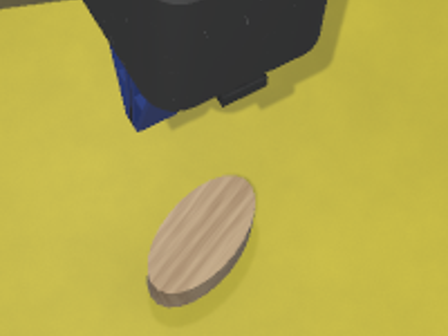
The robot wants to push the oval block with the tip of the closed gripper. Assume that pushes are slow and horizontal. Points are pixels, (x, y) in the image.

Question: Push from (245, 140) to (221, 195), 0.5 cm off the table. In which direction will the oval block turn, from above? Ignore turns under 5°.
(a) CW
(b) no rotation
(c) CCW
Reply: b
